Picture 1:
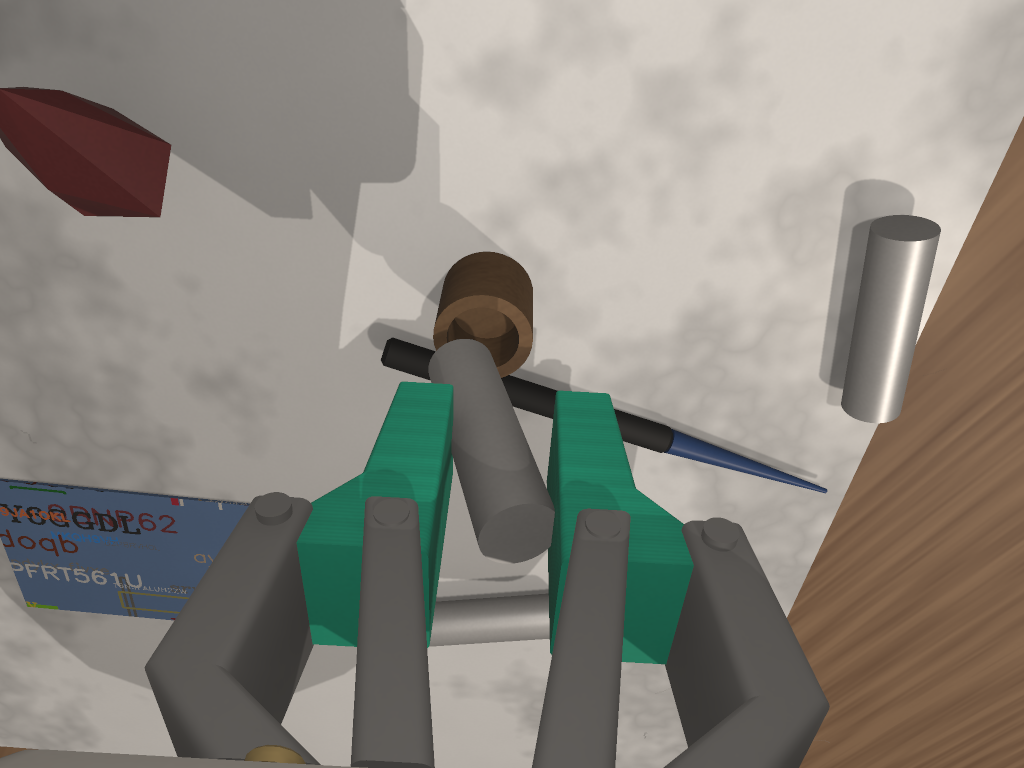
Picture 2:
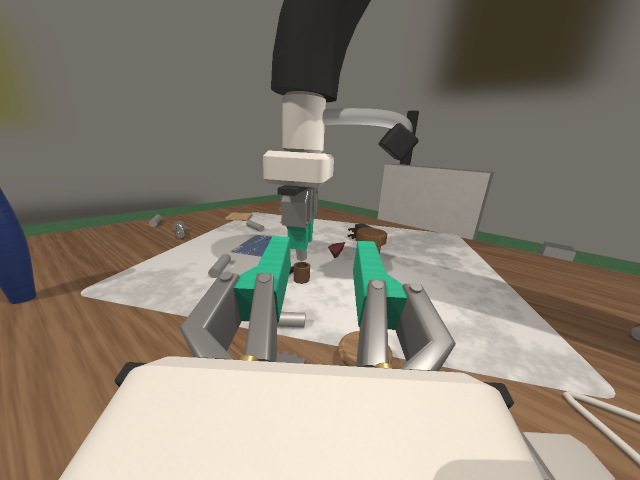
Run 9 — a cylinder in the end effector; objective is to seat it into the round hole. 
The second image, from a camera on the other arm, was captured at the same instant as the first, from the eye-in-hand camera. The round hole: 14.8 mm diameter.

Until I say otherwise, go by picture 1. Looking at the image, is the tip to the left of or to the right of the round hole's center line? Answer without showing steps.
left

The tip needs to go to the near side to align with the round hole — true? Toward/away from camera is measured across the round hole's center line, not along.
yes

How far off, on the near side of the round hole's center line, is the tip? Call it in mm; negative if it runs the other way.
-1.6

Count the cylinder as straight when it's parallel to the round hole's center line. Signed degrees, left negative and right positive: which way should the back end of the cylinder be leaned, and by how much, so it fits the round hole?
-16°

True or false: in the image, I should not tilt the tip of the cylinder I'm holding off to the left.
True
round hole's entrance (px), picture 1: (482, 339)
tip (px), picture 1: (460, 366)
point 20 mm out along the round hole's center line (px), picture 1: (476, 397)
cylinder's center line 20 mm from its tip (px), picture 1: (483, 430)
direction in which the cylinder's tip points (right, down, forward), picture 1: [-0.24, -0.58, 0.78]
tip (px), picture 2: (301, 257)
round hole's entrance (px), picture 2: (301, 265)
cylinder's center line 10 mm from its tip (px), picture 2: (301, 251)
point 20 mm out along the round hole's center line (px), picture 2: (302, 249)
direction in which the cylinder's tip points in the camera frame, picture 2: [0.00, 0.82, 0.57]
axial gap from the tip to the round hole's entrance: 8.4 mm
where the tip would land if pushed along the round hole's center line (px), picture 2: (301, 263)
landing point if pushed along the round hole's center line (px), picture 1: (464, 343)
